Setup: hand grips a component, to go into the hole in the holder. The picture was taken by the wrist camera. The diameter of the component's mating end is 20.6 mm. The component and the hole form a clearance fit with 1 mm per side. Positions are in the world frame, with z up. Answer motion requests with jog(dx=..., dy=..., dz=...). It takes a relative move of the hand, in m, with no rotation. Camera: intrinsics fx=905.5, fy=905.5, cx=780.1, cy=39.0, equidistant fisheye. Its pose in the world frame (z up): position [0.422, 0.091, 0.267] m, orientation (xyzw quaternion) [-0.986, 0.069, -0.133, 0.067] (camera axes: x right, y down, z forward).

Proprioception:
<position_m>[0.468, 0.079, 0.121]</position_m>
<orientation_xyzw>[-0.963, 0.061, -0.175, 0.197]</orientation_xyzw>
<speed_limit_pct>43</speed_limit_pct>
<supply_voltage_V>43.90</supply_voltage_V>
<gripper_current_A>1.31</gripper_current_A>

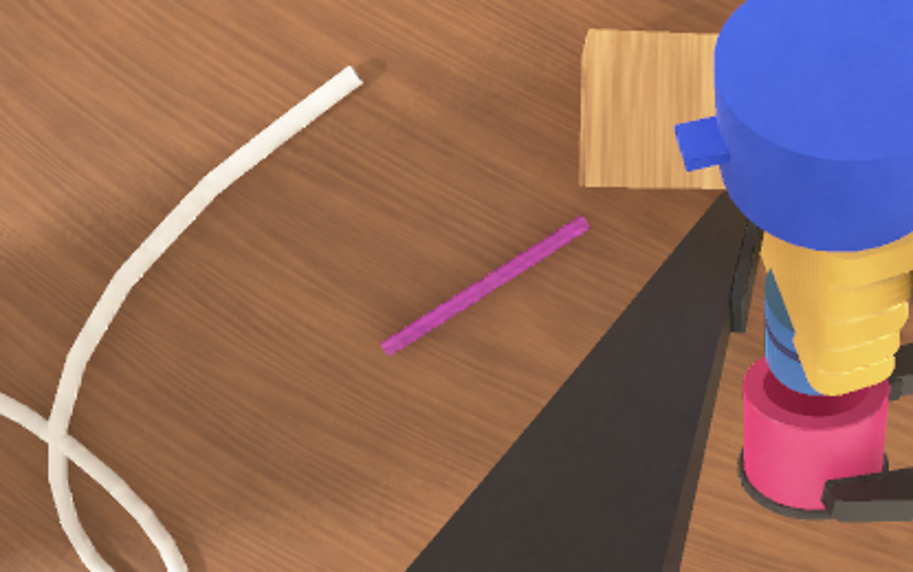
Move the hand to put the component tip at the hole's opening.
jog(dx=0.002, dy=-0.010, dz=-0.011)
